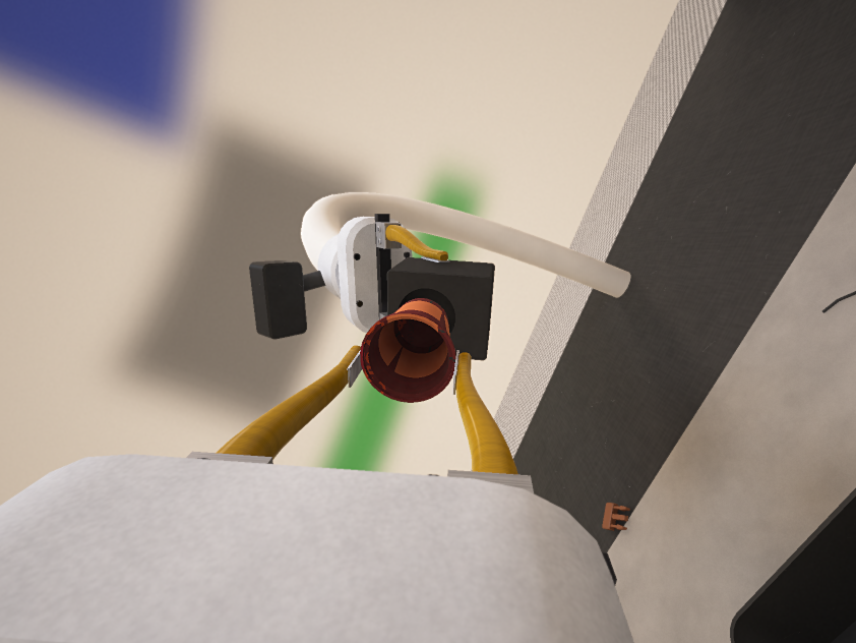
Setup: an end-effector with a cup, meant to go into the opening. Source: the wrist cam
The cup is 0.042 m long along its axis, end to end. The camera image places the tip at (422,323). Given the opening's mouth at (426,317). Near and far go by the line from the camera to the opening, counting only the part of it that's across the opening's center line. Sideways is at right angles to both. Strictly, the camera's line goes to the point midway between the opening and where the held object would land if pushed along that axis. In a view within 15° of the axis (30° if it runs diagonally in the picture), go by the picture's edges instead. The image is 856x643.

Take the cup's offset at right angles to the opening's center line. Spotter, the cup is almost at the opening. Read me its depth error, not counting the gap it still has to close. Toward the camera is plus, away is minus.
+5.1 mm
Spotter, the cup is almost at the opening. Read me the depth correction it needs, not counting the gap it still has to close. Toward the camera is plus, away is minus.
-5.1 mm
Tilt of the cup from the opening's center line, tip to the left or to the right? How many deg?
3° left
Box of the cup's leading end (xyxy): [396, 298, 448, 348]
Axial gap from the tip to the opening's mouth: 24.7 mm
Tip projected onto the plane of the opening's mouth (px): (431,308)
